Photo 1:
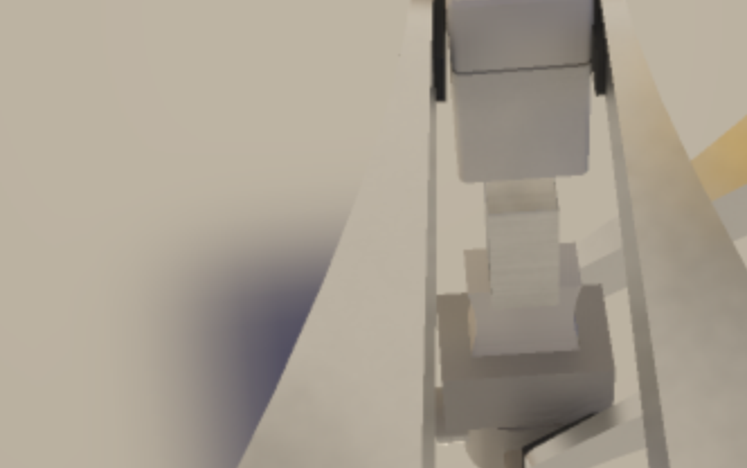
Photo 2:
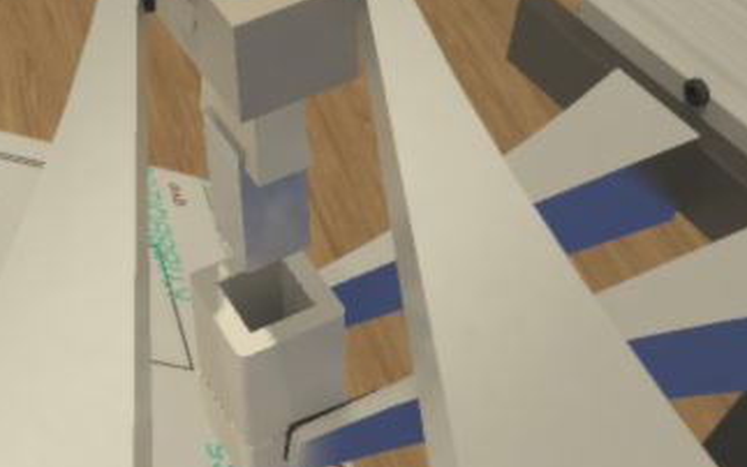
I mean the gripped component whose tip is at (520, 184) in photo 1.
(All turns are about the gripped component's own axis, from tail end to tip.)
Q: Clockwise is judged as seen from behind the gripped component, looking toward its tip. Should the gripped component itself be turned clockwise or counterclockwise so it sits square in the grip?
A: Clockwise
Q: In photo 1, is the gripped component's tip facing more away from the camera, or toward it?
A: Toward
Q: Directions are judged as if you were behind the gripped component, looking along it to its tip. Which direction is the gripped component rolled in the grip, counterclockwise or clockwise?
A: Counterclockwise
